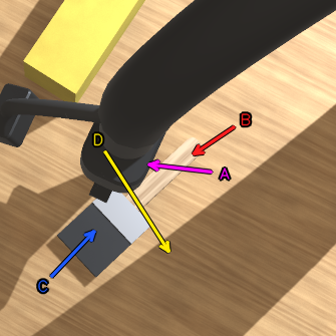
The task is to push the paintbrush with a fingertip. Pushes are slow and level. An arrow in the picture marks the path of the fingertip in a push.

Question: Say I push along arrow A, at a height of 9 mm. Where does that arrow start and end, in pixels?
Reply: From (210, 171) to (149, 164)

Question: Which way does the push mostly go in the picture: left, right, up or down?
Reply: left

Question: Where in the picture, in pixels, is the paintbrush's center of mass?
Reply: (125, 210)

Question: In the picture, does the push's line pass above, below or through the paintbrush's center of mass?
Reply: Above it

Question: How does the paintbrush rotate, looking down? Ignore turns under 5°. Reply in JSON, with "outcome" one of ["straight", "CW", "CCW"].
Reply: {"outcome": "CCW"}
